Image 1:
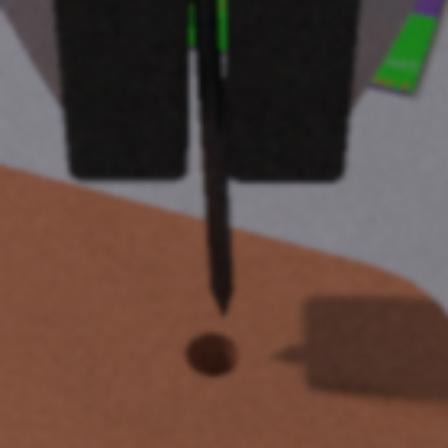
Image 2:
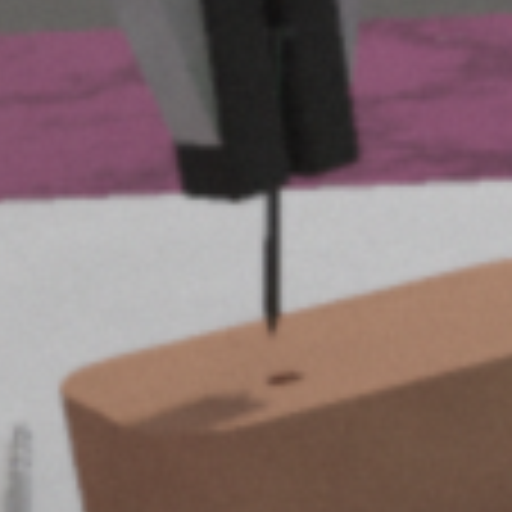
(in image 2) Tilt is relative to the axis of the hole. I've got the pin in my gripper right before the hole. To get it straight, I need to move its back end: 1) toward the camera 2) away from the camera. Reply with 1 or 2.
2
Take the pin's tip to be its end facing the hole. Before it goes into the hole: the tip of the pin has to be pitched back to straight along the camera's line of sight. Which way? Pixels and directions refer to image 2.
Toward the lens
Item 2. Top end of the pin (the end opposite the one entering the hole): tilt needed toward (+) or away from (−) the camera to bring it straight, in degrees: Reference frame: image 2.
-5.5°
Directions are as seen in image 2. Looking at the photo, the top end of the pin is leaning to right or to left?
right
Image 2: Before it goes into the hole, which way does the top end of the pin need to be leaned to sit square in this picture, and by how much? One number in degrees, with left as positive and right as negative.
9.1°
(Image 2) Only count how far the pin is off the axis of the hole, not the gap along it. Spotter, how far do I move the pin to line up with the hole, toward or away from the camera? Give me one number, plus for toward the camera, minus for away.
-1 mm
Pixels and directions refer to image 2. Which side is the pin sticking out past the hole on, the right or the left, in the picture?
left
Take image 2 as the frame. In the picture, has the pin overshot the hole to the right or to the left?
It has overshot to the left.
